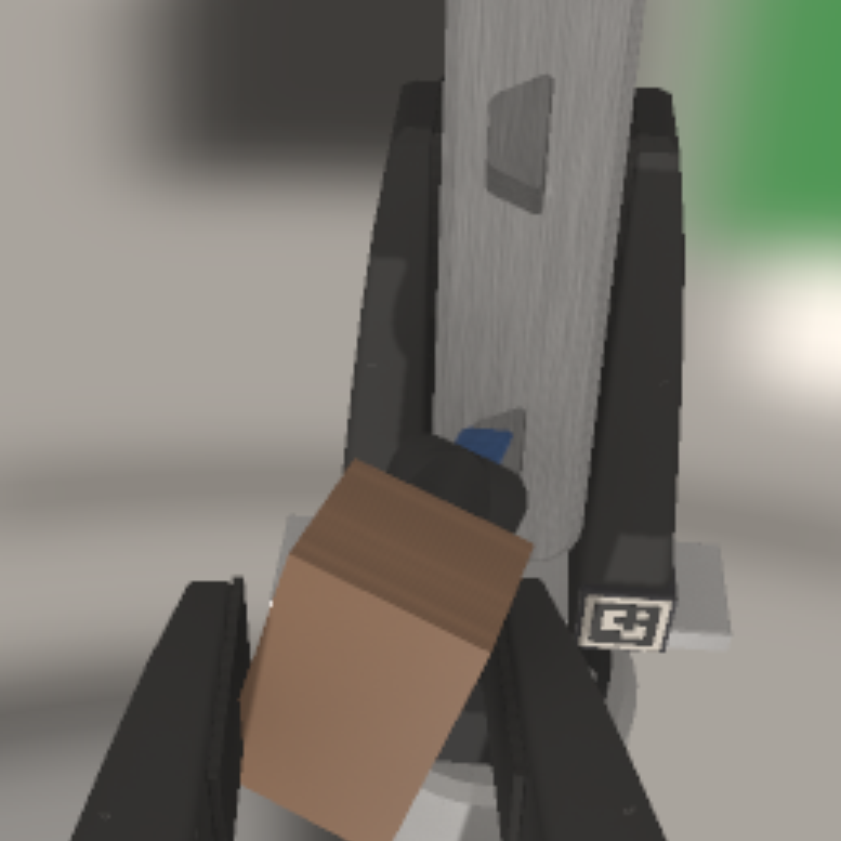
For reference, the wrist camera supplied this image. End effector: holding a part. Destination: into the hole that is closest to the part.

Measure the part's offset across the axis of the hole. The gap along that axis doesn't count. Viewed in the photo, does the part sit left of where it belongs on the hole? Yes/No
Yes
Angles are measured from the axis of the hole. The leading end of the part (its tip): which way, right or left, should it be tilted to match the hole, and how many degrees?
Left, 14°
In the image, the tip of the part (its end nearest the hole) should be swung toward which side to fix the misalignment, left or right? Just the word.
left
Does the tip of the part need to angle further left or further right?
Further left
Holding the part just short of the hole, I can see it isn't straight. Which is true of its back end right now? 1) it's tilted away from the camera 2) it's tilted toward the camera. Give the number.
2
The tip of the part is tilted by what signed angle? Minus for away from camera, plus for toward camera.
-2°
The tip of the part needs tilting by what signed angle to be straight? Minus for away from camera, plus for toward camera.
+2°
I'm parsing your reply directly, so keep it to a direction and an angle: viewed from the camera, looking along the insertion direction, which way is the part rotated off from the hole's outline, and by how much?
clockwise 17°
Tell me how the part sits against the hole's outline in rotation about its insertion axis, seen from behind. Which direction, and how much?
Clockwise, 17 degrees
